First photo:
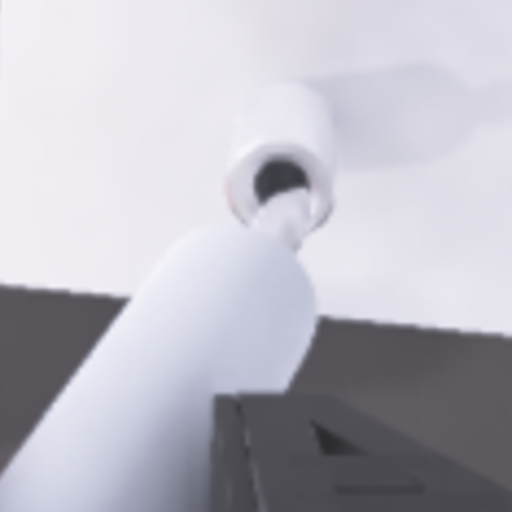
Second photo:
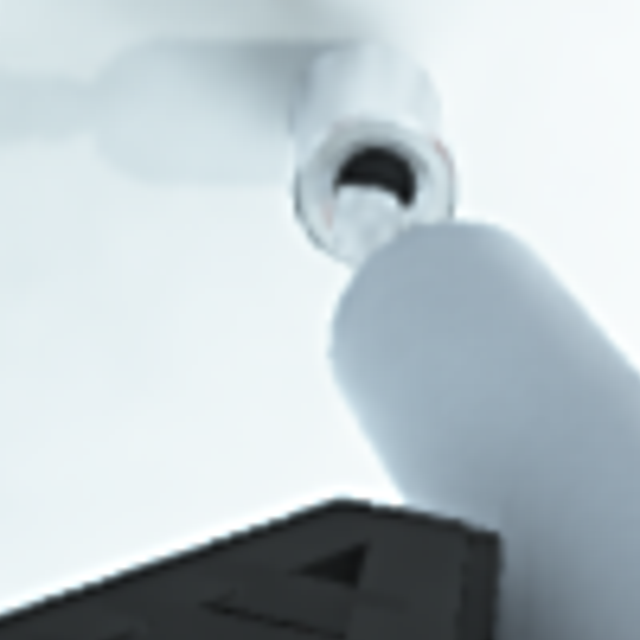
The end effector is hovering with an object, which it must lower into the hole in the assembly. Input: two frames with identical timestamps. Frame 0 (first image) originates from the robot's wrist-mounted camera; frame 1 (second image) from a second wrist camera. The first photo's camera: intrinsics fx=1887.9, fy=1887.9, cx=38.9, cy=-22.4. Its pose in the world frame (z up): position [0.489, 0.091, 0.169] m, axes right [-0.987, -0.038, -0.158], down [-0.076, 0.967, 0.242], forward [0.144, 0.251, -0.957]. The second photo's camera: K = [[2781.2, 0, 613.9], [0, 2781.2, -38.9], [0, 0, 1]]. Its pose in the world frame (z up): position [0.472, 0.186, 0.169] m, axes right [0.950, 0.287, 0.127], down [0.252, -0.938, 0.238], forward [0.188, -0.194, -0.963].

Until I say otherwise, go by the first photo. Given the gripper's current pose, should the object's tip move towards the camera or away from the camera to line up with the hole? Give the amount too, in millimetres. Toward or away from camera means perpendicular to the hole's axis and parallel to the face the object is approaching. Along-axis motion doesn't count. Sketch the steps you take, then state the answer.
The first photo: tip at (304, 190), hole at (281, 189)
The second photo: tip at (342, 189), hole at (376, 193)
Let g be the gap along the axis, d the offset away from the first photo's camera, and s the offset to the right in the first photo
s ≈ 1.8 mm
In the first photo it looks -0.1 mm out along the axis: 0.35 g + 0.94 d - 0.02 s = -0.1
In the second photo it looks -0.5 mm out along the axis: 0.32 g - 0.87 d - 0.38 s = -0.5
Solving: g = 0.2 mm, d = -0.1 mm
Final answer: away, 0.1 mm

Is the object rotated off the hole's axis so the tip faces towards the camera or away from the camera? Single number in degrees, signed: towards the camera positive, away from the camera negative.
2

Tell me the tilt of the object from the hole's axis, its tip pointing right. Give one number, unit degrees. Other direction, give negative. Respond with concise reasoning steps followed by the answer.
Tip at (304, 190)
30 mm back along its center line: (198, 361)
If it were straight, that would be at (292, 359)
The difference has a component of 93.9 px left
At about 16.05 px/mm, that's 93.9 / 16.05 = 5.9 mm
Its back end leans asin(5.9 / 30) = 11° that way, so its tip points right
Final answer: 11
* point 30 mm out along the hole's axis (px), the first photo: (263, 357)
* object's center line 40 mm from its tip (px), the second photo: (578, 517)
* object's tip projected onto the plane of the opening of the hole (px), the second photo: (342, 187)
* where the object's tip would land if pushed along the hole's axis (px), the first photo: (304, 189)

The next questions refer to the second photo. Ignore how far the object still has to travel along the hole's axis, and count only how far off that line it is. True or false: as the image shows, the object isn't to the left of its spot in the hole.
False

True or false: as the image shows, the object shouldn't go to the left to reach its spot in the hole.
True

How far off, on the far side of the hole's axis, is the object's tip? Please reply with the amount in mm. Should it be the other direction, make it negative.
-0.5
